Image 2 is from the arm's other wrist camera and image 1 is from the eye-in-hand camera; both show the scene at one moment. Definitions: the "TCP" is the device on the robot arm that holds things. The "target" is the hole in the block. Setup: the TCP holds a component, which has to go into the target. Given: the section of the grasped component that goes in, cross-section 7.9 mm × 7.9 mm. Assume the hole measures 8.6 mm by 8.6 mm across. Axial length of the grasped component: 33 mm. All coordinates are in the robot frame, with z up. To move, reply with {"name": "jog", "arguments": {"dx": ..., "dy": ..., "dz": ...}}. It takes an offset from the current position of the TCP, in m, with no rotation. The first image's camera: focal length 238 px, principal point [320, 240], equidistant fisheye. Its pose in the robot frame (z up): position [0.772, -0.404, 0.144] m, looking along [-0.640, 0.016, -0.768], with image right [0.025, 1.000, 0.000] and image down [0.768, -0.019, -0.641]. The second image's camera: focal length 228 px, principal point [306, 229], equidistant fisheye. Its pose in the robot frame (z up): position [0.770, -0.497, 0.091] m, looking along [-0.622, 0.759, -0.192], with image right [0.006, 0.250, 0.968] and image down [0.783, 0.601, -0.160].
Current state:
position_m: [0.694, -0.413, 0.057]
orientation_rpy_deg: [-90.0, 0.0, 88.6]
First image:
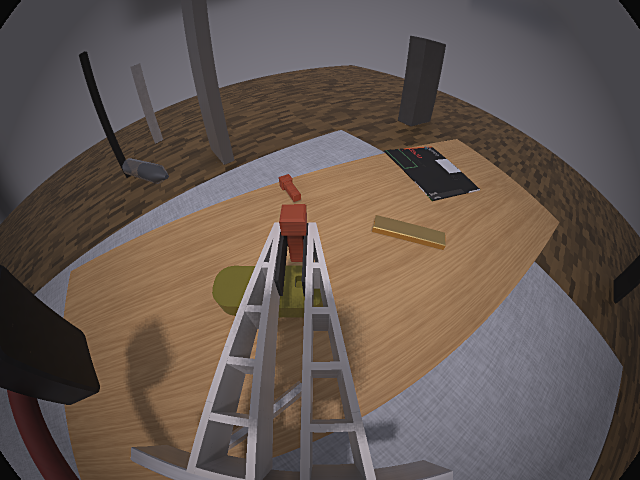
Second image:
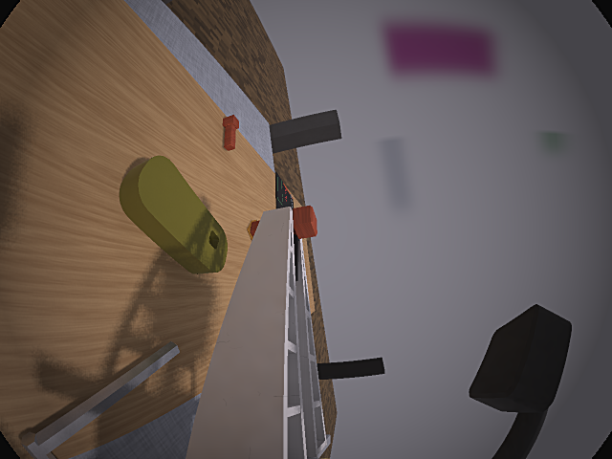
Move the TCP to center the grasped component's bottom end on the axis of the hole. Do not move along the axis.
{"name": "jog", "arguments": {"dx": 0.001, "dy": 0.000, "dz": 0.000}}
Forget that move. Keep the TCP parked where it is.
{"name": "jog", "arguments": {"dx": 0.000, "dy": 0.000, "dz": 0.000}}
